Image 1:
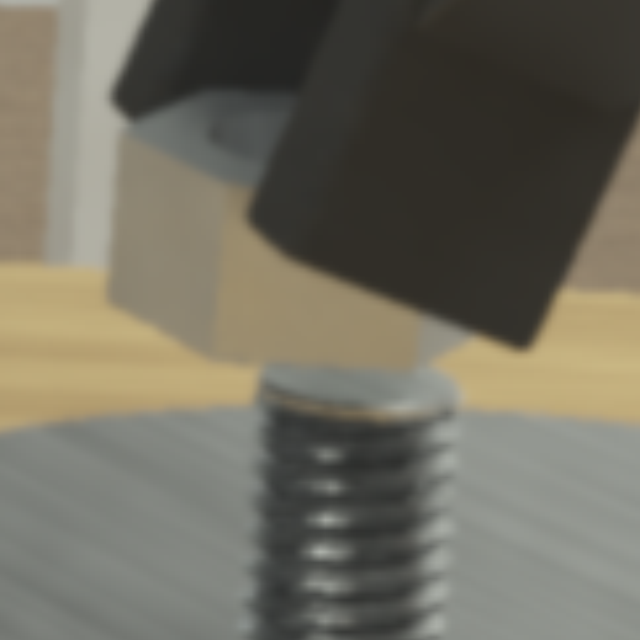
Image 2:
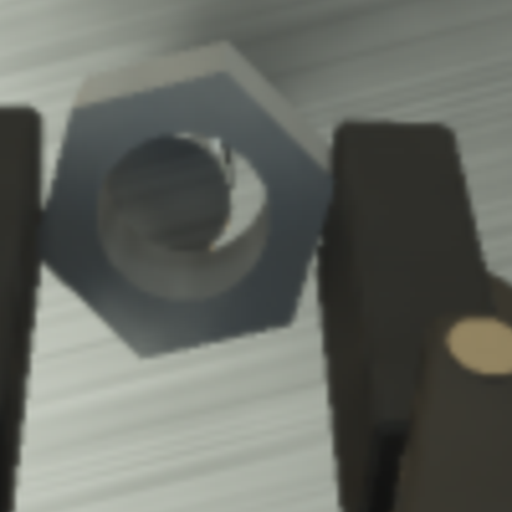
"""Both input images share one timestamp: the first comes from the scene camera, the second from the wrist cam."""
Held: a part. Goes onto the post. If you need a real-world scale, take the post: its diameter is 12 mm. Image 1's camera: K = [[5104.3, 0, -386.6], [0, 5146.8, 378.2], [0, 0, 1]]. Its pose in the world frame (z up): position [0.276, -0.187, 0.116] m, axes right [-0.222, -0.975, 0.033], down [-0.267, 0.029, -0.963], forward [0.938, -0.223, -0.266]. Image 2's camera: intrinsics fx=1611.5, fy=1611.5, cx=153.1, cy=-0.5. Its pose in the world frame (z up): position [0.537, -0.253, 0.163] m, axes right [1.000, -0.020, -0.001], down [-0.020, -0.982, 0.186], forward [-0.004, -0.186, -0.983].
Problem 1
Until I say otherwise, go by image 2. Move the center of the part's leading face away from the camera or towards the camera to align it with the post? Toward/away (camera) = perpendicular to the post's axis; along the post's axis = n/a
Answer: Away
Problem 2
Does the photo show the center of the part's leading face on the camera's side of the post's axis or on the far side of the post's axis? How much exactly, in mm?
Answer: 2.9 mm to the camera's side
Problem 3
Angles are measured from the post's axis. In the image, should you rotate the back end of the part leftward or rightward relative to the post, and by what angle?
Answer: Rightward, 3°
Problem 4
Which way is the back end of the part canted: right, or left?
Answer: It's canted left.
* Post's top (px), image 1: [359, 378]
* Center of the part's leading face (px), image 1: [301, 316]
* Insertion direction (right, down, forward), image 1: [-0.03, 0.96, 0.27]
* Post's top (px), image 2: [162, 200]
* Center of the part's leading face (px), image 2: [188, 175]
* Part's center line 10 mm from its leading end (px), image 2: [182, 217]
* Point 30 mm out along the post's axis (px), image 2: [164, 352]
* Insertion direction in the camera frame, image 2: [0.00, -0.19, 0.98]
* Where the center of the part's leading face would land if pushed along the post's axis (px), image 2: [187, 164]
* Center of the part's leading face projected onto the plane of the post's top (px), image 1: [297, 370]
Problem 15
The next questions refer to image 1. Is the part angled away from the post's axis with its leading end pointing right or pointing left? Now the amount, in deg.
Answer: 1° left
